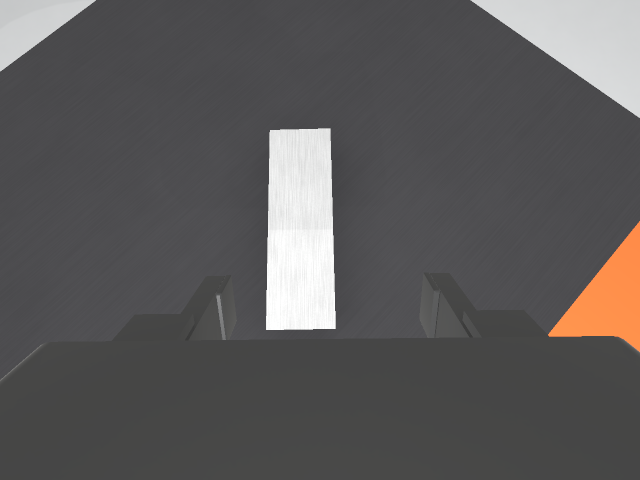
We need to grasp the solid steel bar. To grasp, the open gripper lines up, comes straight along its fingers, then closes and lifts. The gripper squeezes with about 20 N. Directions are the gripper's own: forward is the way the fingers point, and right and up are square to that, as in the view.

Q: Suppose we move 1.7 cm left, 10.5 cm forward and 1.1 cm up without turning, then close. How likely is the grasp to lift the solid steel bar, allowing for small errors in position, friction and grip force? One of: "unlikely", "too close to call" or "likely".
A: likely

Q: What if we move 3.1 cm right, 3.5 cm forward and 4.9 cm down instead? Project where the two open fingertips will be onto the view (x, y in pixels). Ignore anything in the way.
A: [318, 344] and [456, 342]
